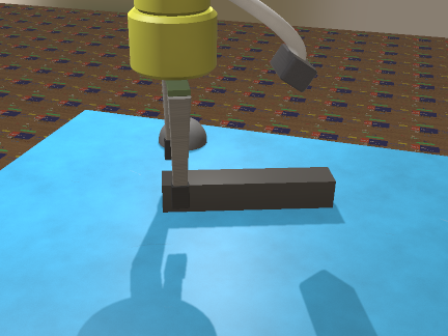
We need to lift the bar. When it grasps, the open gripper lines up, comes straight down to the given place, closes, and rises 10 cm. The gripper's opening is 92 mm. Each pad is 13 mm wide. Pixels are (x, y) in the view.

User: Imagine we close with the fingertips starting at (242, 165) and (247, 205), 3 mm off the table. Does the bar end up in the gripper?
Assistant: No.
